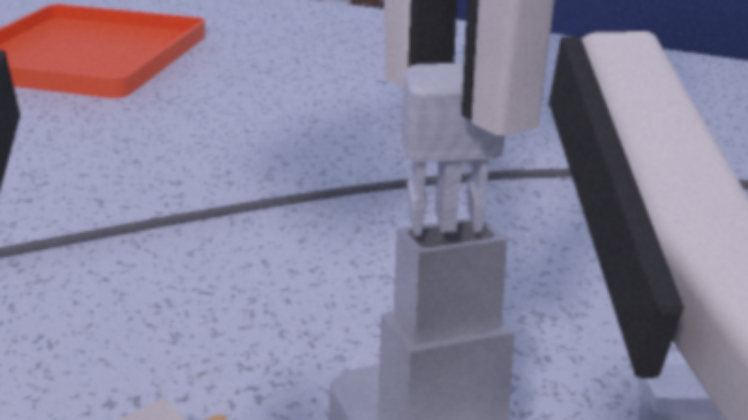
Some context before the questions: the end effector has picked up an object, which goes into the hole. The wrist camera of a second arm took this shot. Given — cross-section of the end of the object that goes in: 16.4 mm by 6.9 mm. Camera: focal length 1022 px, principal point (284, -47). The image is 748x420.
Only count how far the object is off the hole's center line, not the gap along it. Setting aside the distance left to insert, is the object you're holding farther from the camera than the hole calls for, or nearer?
Farther
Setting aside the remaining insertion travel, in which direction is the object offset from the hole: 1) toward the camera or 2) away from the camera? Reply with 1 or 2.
2
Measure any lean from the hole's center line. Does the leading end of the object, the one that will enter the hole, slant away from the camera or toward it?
away
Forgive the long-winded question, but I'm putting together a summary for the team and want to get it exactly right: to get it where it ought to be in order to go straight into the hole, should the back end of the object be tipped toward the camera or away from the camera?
Away
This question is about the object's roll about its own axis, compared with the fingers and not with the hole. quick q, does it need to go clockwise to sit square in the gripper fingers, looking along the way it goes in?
no
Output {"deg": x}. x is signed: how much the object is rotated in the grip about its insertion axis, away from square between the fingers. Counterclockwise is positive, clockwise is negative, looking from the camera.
{"deg": -26.4}
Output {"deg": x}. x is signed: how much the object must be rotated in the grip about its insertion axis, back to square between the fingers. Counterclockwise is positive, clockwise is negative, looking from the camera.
{"deg": 26.4}
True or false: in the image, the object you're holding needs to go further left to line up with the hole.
False
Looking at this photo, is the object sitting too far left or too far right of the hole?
It's sitting too far left.
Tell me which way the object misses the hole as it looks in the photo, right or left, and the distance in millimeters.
Left, 1.5 millimeters
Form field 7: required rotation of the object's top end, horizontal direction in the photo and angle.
Left, 1.6°
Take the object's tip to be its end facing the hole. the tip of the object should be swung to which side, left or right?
right
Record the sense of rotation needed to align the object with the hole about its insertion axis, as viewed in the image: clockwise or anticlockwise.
anticlockwise
